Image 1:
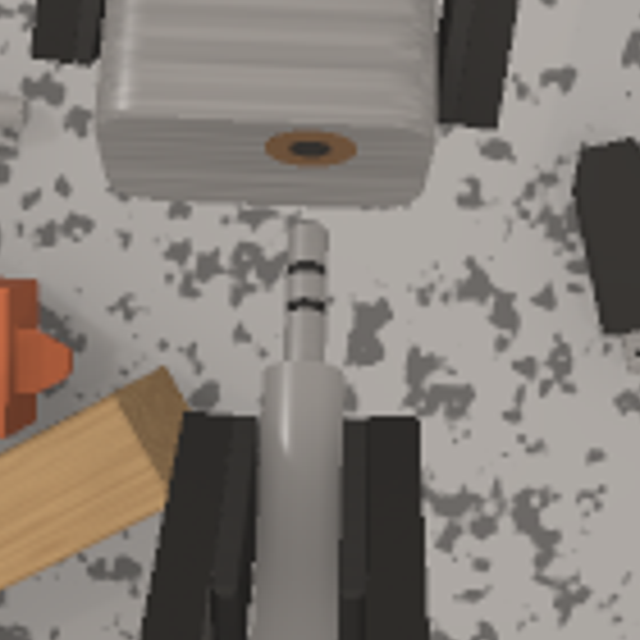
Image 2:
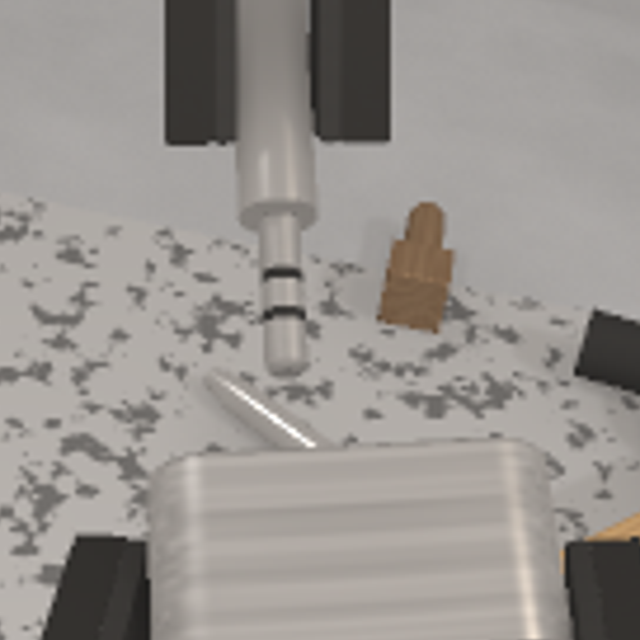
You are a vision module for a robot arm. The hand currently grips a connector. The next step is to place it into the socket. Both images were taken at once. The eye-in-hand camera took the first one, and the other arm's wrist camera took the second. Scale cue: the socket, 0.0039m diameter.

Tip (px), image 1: (308, 226)
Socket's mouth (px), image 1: (310, 148)
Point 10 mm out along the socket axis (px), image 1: (307, 252)
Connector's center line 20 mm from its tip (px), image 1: (301, 442)
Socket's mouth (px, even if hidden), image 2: (293, 480)
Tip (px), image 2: (287, 373)
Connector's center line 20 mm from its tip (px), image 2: (275, 155)
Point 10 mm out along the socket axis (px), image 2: (286, 369)
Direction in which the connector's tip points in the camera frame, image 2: [0.09, 0.87, -0.49]
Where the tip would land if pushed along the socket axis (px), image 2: (293, 467)
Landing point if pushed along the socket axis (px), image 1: (311, 138)

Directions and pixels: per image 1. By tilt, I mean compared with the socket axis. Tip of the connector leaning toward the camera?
No

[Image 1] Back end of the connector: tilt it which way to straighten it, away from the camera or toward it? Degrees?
Away from the camera, 8°

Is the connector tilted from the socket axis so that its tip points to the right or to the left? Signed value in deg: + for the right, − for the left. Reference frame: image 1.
0

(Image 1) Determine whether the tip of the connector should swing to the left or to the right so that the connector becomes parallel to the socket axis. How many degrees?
0°

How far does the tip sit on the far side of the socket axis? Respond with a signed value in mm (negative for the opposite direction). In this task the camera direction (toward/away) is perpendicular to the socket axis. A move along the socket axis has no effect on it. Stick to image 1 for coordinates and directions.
-2.3
